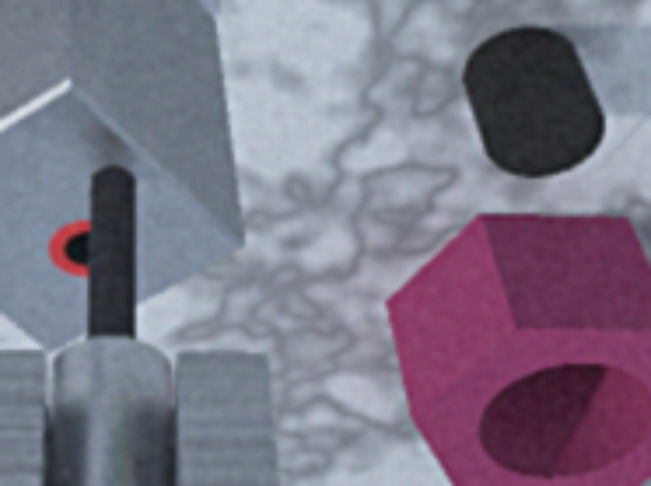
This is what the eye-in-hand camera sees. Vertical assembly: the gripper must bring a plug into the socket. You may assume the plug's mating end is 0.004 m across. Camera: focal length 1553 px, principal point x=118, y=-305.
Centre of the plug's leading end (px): x=113, y=174
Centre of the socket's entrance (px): x=89, y=248
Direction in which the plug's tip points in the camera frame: [0.01, -0.60, 0.80]
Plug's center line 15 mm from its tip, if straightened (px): x=119, y=317
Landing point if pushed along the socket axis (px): x=112, y=163
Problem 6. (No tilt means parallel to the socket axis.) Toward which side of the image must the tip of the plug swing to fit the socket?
Left
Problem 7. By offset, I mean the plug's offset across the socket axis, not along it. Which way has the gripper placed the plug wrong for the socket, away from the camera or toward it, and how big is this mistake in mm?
Toward the camera, 10.5 mm.
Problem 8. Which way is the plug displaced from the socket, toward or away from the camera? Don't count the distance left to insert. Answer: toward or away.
toward
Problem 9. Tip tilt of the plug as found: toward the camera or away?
As found, the tip is tilted 8.2° toward the camera.
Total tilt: 8.5°
